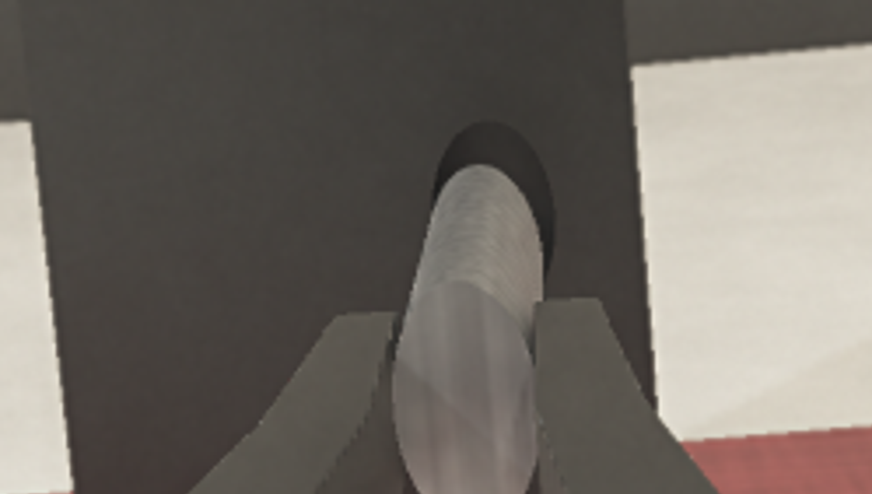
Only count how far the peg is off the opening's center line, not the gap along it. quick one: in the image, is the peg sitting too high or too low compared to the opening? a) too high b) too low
a
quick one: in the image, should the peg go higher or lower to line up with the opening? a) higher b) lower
b
